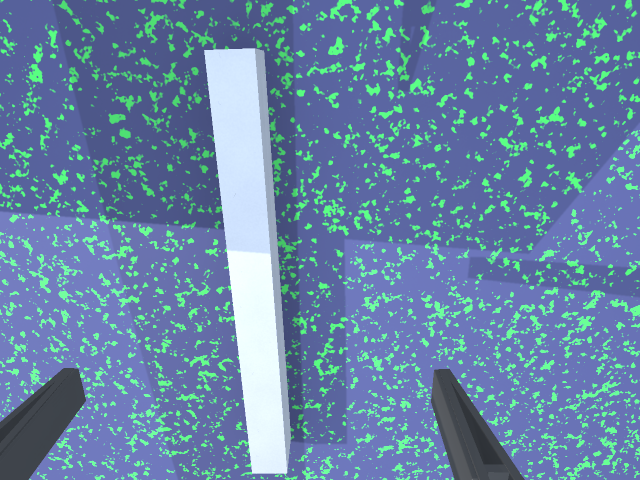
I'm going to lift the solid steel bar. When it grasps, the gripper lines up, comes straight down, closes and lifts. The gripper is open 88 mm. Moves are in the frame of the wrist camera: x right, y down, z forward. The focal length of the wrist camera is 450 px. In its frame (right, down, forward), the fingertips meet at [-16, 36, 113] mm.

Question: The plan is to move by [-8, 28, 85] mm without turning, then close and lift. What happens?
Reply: The fingers miss it, and close on air.

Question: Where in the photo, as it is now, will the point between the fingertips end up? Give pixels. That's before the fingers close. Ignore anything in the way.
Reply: [265, 386]

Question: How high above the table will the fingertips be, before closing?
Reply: 29 mm

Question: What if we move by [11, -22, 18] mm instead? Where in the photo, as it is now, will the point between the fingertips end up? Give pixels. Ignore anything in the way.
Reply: [303, 288]

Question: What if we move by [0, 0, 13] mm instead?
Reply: [262, 370]
